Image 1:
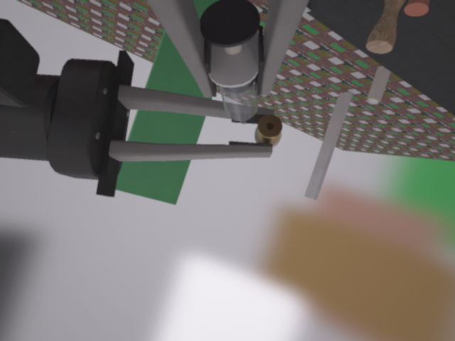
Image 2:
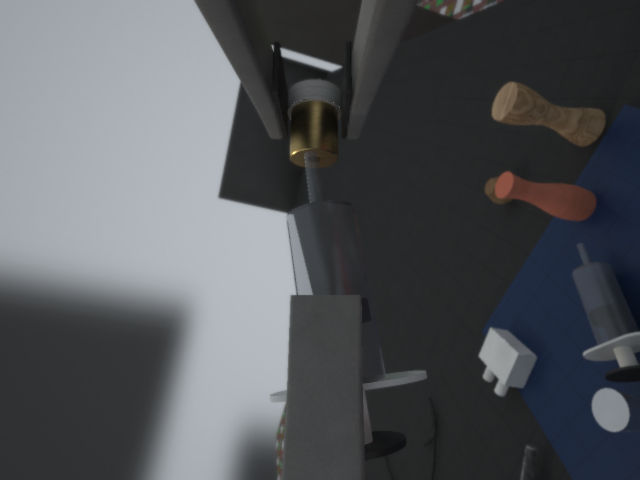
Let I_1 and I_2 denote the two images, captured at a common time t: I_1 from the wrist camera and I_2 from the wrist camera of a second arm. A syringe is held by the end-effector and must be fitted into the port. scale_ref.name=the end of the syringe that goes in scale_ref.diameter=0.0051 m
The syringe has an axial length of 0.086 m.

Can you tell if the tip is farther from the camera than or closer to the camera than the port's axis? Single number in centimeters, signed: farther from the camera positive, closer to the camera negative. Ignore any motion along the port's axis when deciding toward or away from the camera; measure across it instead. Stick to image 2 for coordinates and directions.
-1.89

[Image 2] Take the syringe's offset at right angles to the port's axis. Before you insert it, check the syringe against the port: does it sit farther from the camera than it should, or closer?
Closer

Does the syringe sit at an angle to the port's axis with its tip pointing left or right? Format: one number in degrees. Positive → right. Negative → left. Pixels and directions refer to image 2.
-9

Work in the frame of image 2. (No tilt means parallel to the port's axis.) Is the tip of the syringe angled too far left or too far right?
Too far left

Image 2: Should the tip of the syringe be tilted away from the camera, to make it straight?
No

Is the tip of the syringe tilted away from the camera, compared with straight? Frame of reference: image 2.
Yes

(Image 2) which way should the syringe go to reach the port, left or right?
right

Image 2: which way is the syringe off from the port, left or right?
left
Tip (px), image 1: [243, 122]
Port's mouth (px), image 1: [270, 126]
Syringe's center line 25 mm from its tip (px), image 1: [240, 102]
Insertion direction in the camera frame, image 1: [0.07, 0.17, 0.98]
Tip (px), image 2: [310, 154]
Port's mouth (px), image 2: [314, 159]
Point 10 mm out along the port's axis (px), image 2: [313, 185]
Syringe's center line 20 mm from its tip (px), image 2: [319, 212]
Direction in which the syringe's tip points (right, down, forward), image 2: [-0.15, -0.95, 0.28]
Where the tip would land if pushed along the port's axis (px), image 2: [310, 135]
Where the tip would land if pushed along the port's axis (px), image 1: [243, 125]
